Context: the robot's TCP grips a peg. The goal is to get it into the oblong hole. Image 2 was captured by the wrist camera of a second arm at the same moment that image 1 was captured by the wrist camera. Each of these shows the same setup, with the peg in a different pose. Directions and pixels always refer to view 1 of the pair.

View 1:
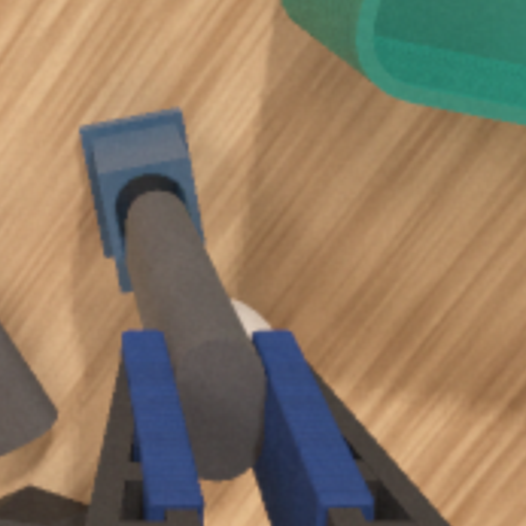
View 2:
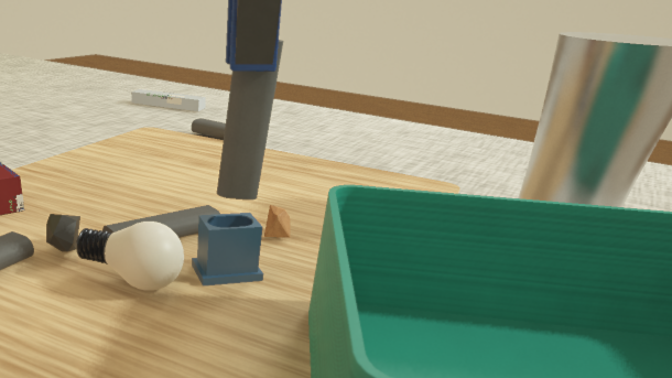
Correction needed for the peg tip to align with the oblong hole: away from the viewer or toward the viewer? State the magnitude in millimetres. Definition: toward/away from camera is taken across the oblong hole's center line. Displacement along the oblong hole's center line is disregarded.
2.2 mm away
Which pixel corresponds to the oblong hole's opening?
(154, 226)
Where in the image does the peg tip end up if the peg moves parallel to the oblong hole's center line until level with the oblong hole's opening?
(149, 215)

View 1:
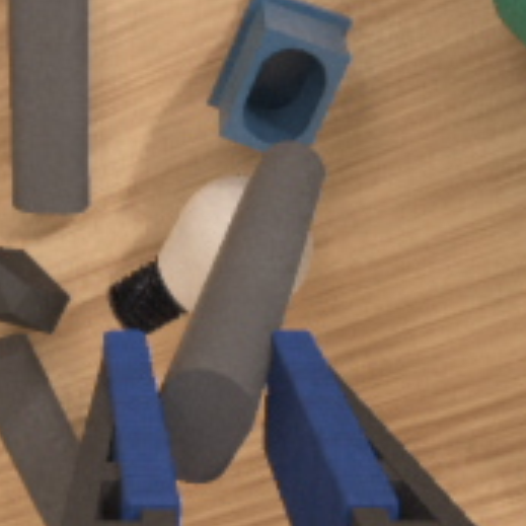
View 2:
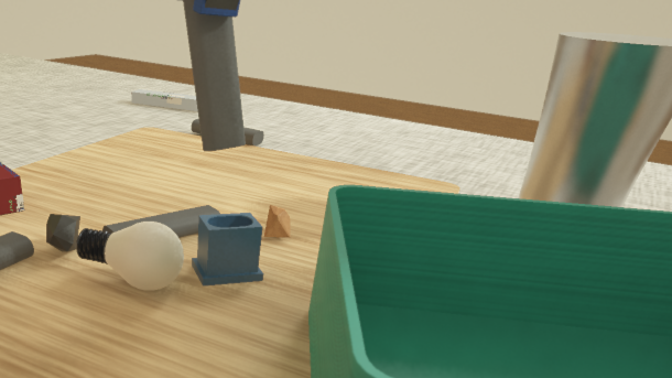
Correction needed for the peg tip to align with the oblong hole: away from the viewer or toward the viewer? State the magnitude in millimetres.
4.0 mm toward
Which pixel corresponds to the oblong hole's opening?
(284, 98)
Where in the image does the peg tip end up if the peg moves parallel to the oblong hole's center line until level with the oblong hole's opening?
(273, 119)

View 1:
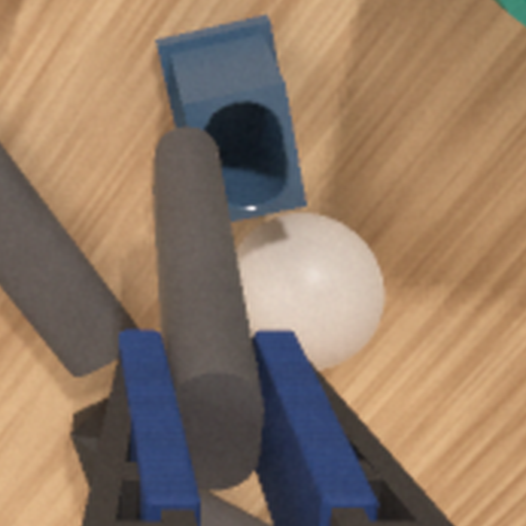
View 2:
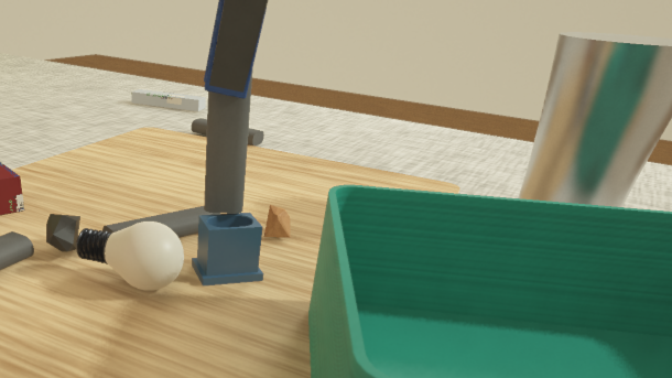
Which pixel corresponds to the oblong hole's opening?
(246, 156)
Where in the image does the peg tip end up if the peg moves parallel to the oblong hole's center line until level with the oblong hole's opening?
(184, 170)
